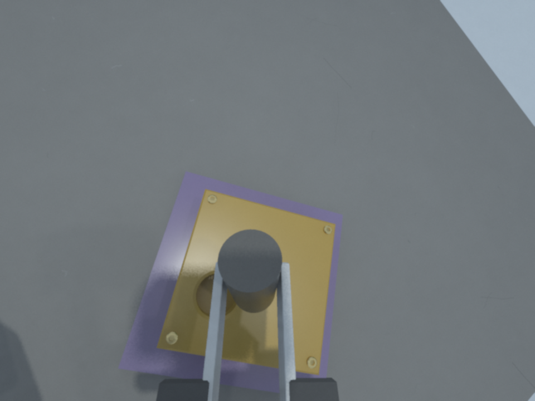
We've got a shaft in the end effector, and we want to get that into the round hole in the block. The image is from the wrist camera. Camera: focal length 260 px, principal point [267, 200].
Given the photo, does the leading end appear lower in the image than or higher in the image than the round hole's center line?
higher
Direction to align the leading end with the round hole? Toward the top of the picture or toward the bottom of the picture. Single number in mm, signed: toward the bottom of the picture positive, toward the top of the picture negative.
2.9
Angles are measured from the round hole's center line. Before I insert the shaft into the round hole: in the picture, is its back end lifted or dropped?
Lifted
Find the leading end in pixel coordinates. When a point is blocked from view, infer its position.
[254, 289]
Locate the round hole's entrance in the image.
[218, 295]
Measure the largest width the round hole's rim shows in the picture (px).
46 px
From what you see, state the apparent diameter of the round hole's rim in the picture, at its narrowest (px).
42 px
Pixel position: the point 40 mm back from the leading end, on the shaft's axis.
[250, 263]
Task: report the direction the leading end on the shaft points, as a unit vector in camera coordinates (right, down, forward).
[-0.02, 0.50, 0.86]
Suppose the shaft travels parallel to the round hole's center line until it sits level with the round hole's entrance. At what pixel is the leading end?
[246, 288]
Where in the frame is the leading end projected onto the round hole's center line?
[220, 297]
